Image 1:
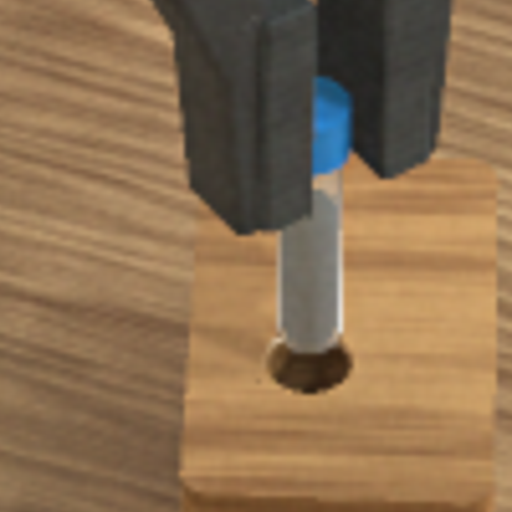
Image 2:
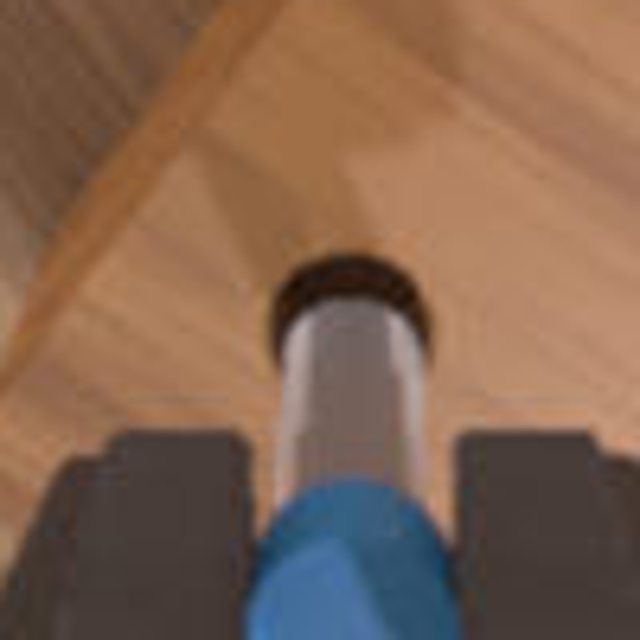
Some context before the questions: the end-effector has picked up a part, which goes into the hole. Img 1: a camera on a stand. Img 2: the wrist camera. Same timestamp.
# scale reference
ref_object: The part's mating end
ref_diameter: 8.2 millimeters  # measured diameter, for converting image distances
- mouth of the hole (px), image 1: (308, 361)
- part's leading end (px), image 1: (309, 333)
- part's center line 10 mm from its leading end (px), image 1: (310, 276)
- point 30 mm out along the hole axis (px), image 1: (309, 189)
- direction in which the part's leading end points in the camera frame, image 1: [-0.10, 0.61, 0.78]
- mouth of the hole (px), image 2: (348, 333)
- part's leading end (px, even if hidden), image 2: (351, 358)
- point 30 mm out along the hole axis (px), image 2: (348, 518)
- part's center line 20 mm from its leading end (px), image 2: (352, 480)
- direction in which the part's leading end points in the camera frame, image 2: [0.00, -0.27, 0.96]
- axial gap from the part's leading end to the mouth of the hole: 5 mm
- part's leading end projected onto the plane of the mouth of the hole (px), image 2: (351, 332)
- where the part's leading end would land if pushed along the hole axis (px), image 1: (309, 360)
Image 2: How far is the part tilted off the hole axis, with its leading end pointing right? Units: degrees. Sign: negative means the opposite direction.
0
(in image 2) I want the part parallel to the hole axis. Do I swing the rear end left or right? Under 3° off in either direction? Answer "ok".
ok
